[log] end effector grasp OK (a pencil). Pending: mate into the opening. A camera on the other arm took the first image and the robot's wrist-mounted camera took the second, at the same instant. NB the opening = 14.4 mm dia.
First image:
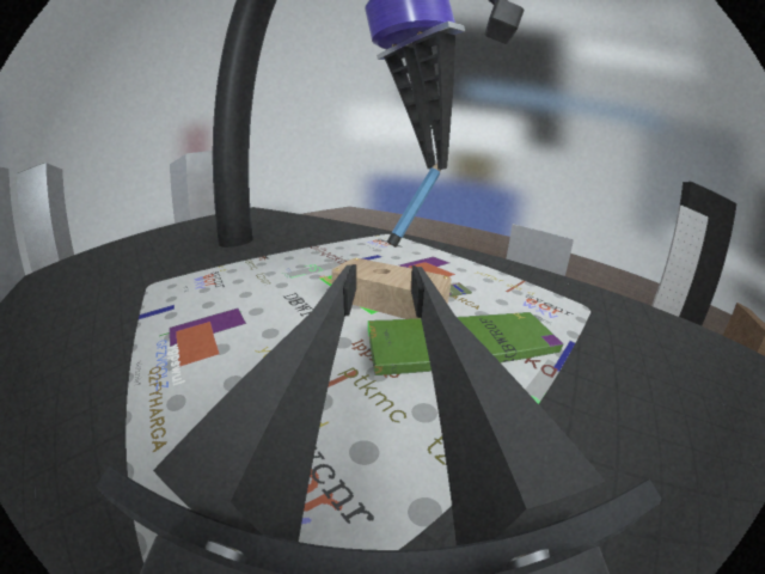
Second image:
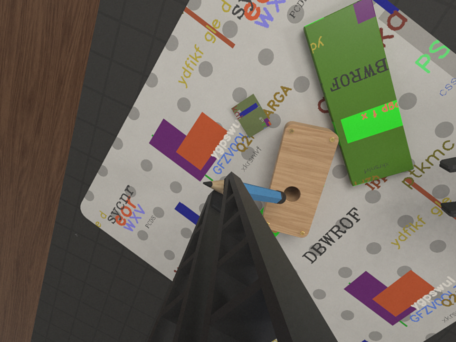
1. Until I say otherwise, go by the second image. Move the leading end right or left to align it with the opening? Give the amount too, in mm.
9.4 mm right
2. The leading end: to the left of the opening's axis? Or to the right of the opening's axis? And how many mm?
9.4 mm left
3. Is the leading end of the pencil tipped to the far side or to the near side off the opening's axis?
far side
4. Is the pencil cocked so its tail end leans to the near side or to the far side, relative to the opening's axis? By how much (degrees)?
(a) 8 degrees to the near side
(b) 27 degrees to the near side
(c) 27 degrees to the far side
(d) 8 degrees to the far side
b
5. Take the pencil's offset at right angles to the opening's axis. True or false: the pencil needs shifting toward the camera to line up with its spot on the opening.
False
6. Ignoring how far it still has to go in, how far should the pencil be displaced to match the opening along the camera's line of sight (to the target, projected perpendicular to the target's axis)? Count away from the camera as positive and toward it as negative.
+5.9 mm
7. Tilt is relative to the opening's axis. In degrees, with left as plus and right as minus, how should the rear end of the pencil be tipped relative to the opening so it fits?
-20°
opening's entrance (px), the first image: (381, 270)
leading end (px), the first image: (391, 245)
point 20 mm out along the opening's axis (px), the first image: (382, 248)
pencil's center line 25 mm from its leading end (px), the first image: (405, 220)
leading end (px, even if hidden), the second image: (280, 197)
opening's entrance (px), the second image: (291, 194)
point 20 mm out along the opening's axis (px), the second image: (292, 203)
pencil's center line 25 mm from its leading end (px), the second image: (267, 195)
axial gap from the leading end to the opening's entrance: 21.1 mm
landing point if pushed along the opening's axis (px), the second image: (280, 188)
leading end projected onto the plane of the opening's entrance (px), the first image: (389, 267)
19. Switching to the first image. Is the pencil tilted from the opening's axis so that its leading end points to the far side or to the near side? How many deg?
19 degrees to the near side
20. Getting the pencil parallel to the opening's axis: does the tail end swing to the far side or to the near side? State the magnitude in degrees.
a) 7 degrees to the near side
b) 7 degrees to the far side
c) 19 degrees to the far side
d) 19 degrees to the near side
d
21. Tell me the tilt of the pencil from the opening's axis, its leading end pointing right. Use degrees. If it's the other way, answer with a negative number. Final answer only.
-28
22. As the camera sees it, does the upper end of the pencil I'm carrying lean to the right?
Yes
